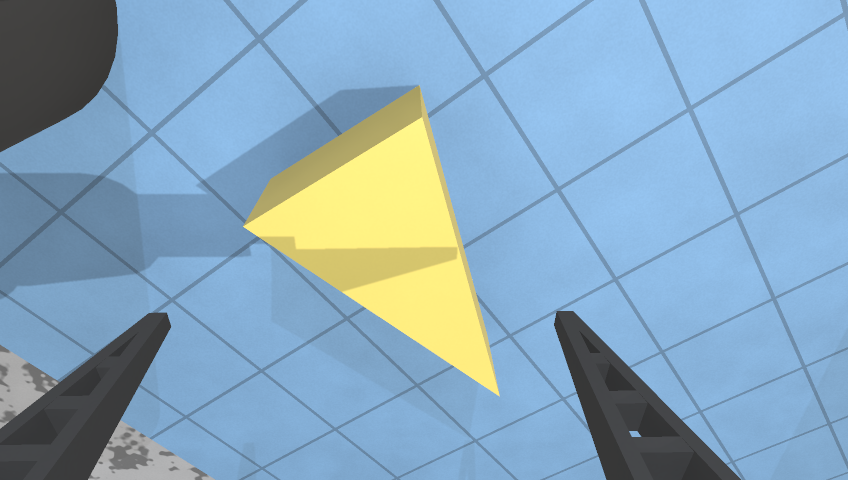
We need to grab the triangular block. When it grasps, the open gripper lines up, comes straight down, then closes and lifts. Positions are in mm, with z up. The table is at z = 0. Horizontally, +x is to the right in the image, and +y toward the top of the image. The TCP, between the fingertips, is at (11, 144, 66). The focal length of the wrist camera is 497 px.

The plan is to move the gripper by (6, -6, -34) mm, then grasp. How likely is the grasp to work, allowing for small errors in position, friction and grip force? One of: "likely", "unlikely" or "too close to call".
too close to call

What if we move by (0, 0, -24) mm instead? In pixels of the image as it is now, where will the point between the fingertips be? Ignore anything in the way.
(369, 263)

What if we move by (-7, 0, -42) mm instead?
(353, 230)

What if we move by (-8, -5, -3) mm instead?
(332, 327)

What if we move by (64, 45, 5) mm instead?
(701, 136)

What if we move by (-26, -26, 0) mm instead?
(268, 397)

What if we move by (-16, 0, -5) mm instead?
(297, 306)

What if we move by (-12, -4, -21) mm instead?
(325, 281)

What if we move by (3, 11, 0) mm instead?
(377, 281)
